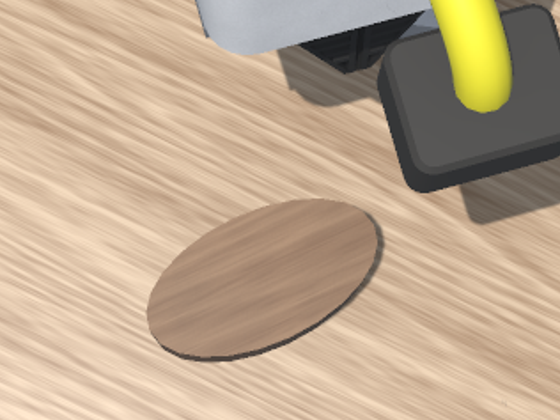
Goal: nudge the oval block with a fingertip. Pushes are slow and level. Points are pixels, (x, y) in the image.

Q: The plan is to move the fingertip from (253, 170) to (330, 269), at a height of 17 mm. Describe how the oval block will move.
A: It slides, and turns clockwise by about 40° (seen from above).
